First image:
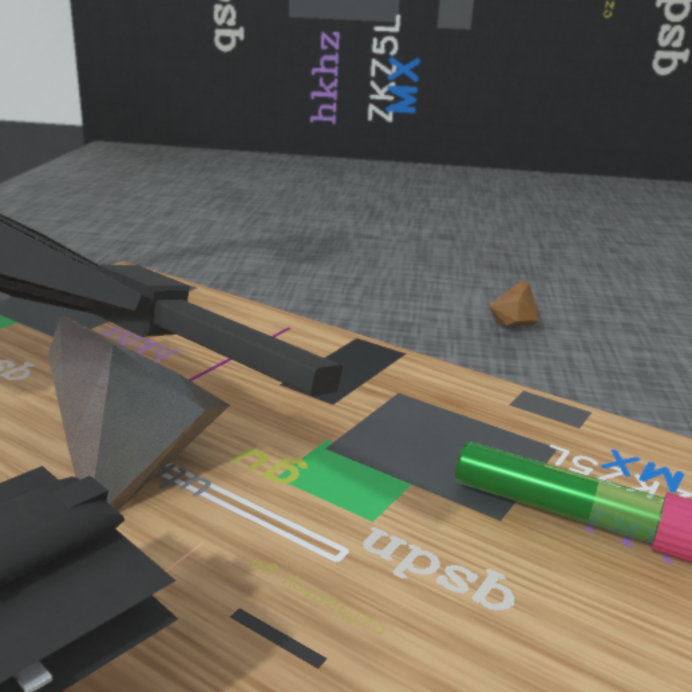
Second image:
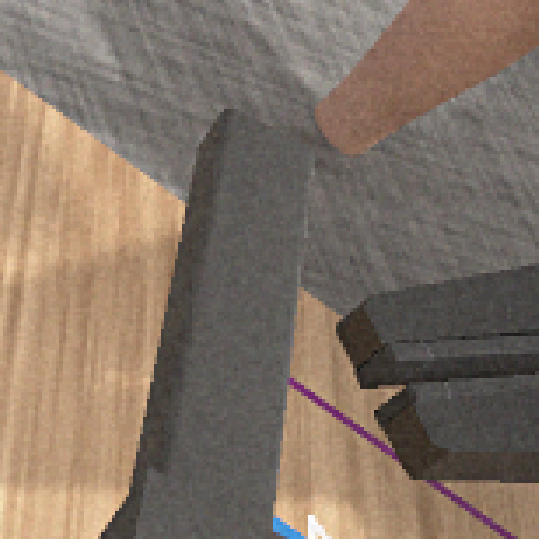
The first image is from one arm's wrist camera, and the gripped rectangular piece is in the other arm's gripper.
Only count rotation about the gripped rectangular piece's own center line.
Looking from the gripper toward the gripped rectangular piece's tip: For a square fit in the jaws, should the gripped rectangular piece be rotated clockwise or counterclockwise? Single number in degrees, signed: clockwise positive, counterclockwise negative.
-20

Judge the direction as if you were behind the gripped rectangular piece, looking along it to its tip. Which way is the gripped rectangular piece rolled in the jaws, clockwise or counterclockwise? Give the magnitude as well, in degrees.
20° clockwise

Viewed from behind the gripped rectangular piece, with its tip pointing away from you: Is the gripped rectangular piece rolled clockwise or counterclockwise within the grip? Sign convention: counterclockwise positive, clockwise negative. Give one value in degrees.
-20
